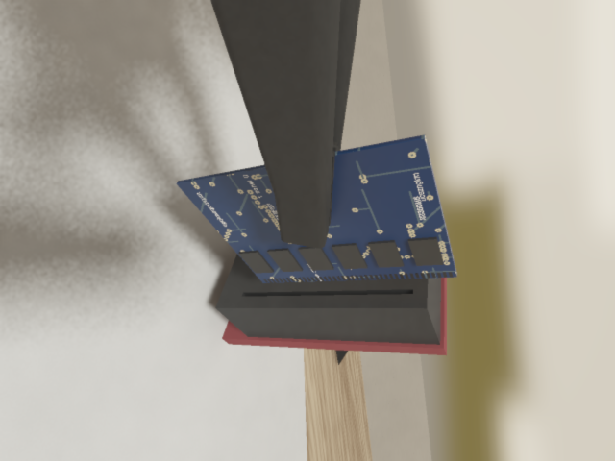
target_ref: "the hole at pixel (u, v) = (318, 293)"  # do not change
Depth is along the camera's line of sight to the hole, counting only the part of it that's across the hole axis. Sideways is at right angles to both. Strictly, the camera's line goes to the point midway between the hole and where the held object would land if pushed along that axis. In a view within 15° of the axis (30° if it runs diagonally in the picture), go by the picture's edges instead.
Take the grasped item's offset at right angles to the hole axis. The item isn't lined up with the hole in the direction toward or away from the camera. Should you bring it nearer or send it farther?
Farther

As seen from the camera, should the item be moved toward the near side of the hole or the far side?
far

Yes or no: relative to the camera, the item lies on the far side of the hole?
No

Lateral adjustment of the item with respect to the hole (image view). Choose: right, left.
Left

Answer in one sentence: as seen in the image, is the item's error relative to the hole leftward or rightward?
Its error is rightward.

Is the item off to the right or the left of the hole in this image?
The right
